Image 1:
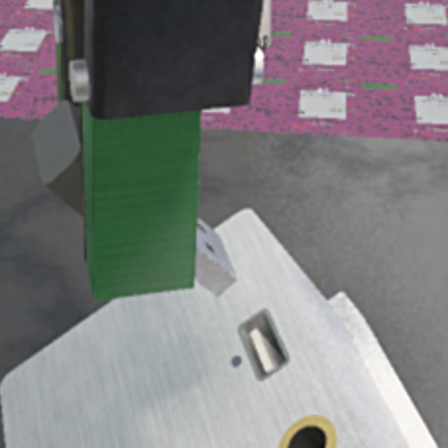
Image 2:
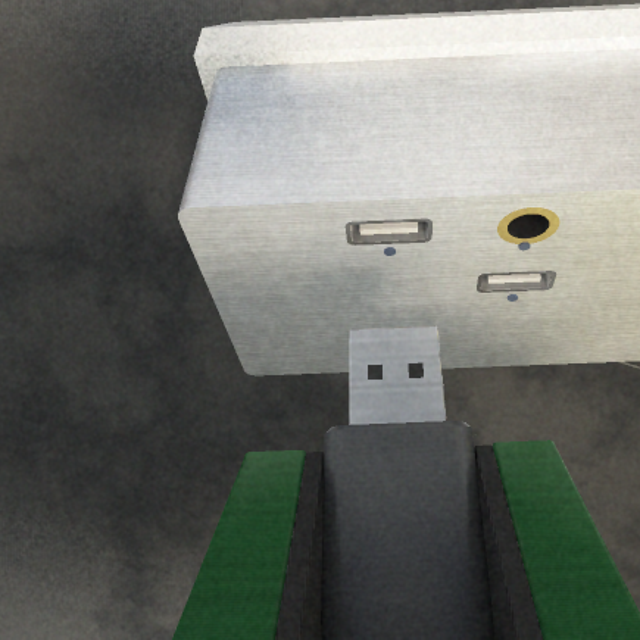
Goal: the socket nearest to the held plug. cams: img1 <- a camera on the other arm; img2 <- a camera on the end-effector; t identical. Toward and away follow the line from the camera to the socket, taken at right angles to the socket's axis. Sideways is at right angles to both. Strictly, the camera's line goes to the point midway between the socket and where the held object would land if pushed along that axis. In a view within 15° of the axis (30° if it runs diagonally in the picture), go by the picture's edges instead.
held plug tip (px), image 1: (219, 265)
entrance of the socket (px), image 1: (263, 343)
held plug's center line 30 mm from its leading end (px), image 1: (85, 163)
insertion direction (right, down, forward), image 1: [0.55, 0.70, 0.45]
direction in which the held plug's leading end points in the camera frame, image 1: [0.67, 0.60, 0.43]
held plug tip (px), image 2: (393, 331)
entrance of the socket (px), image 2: (389, 232)
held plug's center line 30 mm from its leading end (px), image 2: (406, 615)
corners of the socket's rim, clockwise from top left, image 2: (349, 224), (427, 221), (427, 239), (351, 242)
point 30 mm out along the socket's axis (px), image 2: (397, 427)
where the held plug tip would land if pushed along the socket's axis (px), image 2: (388, 220)
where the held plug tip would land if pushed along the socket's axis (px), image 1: (278, 333)

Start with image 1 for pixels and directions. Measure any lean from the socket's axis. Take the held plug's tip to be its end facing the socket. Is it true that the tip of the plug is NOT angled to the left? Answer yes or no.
yes
